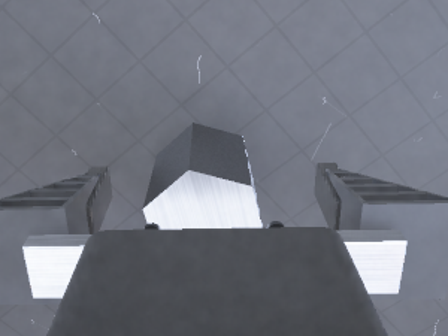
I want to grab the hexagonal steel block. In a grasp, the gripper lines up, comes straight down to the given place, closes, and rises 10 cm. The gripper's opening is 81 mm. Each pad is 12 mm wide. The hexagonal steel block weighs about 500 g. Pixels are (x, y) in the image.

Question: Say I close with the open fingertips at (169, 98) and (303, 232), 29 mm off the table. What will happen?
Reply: It slips out of the fingers as they lift.
